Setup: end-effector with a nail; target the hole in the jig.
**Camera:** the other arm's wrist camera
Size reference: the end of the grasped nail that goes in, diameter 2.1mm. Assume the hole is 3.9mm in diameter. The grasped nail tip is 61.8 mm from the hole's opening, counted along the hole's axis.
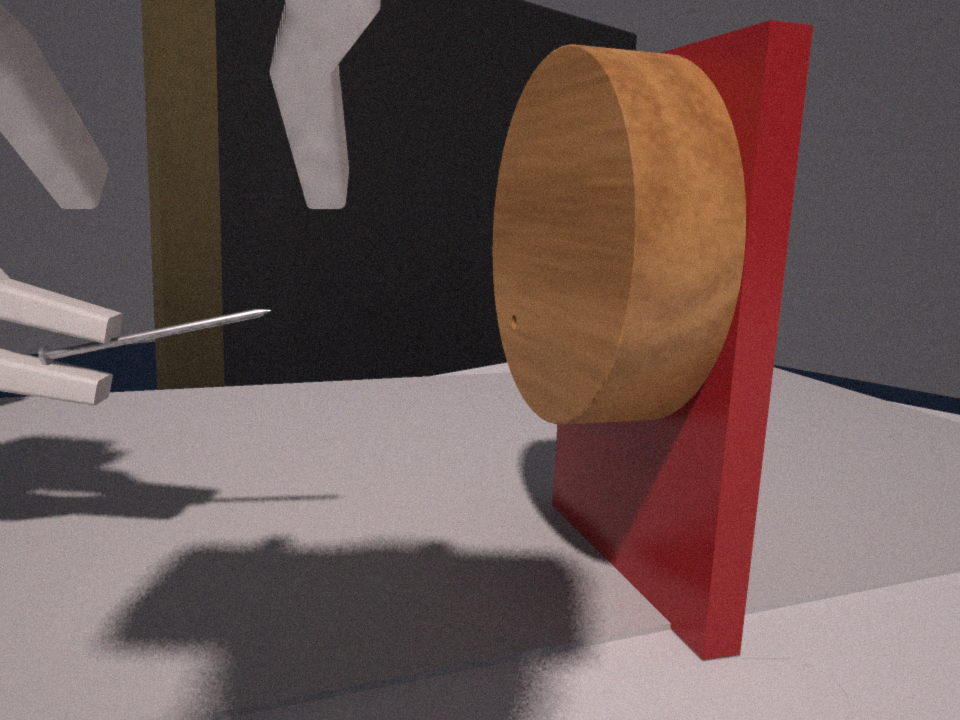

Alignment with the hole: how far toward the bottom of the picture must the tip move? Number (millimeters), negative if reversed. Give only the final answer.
3.2
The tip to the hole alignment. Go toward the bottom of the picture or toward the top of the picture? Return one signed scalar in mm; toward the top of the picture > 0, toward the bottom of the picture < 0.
-3.2
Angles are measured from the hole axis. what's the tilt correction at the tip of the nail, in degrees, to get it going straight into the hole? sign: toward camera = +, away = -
-18°
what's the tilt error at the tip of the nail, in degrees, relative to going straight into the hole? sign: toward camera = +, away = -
+18°
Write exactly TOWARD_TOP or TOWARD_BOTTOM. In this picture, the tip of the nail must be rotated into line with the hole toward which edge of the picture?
TOWARD_BOTTOM
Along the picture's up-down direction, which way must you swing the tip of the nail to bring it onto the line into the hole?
Downward
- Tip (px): (270, 310)
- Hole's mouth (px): (514, 321)
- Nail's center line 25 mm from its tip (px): (168, 331)
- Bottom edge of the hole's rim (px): (514, 329)
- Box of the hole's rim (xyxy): [511, 314, 516, 329]
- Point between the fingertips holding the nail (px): (108, 359)
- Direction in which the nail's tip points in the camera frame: [0.98, -0.20, -0.02]
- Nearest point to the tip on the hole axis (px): (270, 323)
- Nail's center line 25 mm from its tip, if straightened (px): (158, 310)
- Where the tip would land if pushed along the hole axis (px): (515, 309)
